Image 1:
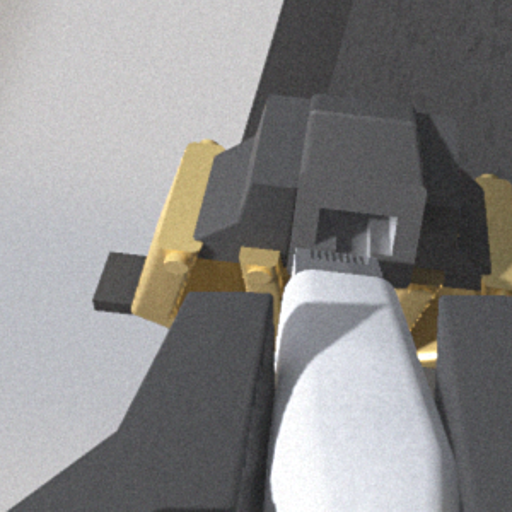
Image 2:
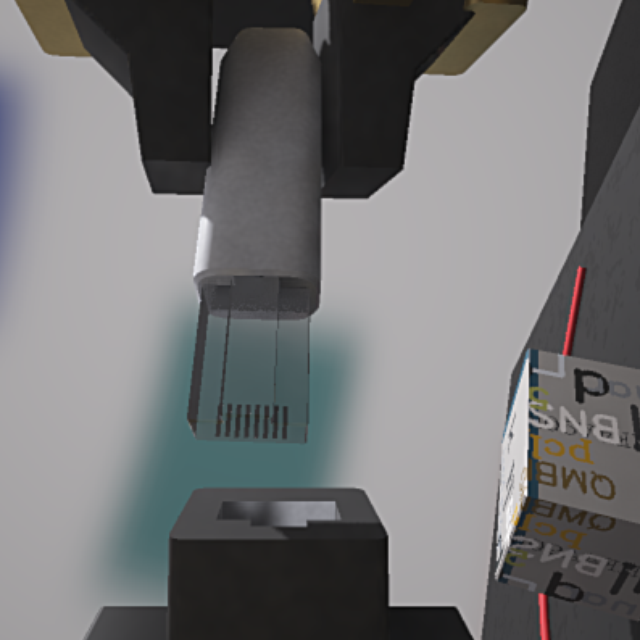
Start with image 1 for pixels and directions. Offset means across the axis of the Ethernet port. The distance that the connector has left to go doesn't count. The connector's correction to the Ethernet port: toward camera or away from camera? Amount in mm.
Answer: Toward camera, 1.3 mm.

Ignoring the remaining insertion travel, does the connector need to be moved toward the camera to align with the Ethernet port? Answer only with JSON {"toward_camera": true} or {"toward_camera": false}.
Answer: {"toward_camera": true}

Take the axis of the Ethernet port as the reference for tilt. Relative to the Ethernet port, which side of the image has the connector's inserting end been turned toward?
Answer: Left

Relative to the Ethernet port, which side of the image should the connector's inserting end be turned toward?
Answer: Right

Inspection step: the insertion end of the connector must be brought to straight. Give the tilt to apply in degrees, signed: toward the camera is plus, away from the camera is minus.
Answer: 24°

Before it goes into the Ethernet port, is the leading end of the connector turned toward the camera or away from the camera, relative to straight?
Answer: away

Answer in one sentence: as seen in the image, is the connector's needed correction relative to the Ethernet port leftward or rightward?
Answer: Its needed correction is rightward.

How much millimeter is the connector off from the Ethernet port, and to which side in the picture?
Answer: 3.1 mm to the left

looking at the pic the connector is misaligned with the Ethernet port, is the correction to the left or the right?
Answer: to the right
